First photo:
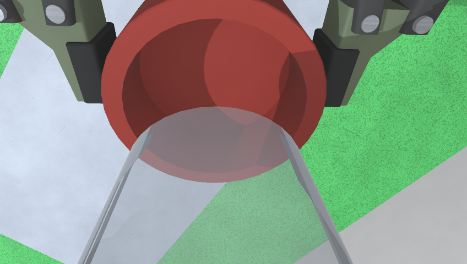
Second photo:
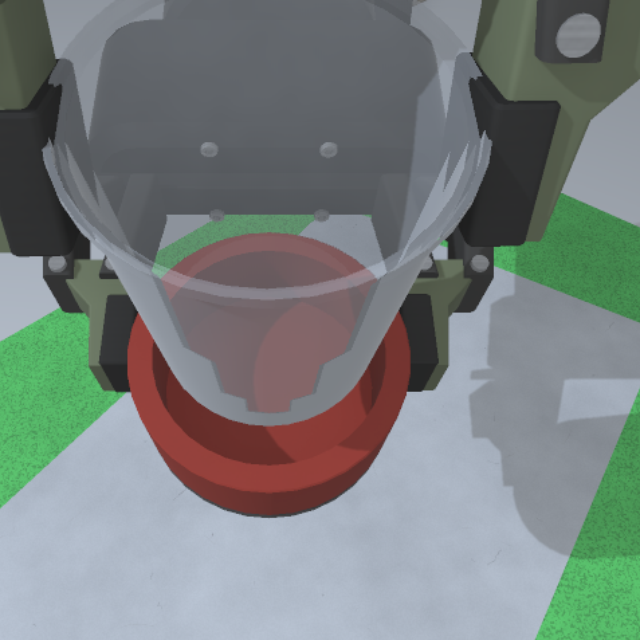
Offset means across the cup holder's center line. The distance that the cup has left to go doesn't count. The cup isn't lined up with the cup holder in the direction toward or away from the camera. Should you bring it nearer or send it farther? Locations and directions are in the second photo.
Farther
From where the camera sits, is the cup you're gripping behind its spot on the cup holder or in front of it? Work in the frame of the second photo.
In front
